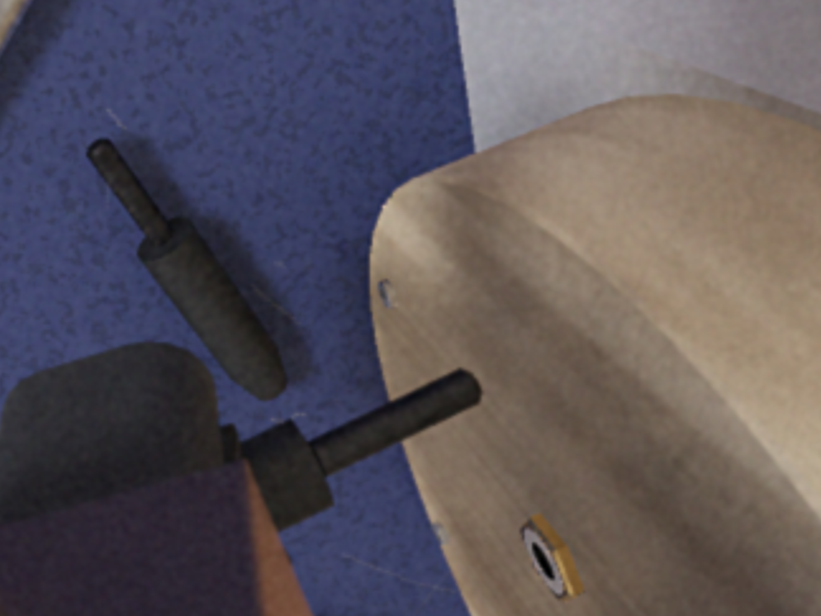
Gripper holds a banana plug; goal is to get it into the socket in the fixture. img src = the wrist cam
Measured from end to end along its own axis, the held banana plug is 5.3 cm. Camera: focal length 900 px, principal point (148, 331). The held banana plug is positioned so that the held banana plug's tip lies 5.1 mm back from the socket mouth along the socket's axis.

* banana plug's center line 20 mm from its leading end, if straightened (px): (287, 459)
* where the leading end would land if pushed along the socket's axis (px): (522, 364)
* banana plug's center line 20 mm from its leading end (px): (293, 470)
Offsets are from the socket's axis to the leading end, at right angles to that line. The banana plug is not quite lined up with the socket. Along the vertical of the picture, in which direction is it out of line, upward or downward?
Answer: Upward
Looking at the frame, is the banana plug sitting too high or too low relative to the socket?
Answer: Too high
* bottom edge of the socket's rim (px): (553, 580)
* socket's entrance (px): (543, 561)
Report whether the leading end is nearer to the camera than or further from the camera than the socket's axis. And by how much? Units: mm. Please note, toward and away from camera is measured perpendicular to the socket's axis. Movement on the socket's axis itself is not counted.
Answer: nearer, 24.9 mm
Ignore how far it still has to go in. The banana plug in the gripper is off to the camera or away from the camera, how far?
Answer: To the camera, 24.9 mm.
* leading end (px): (474, 383)
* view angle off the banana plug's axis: 72.7 degrees
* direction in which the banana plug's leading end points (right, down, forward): [0.90, -0.43, 0.02]
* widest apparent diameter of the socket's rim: 43 px
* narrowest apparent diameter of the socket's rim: 11 px
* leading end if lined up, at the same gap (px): (503, 577)
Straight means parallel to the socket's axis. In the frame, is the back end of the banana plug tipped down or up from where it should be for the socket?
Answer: down
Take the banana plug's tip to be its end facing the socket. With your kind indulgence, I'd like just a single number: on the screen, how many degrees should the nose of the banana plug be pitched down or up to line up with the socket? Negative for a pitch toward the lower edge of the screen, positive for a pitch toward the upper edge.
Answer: -3.6°
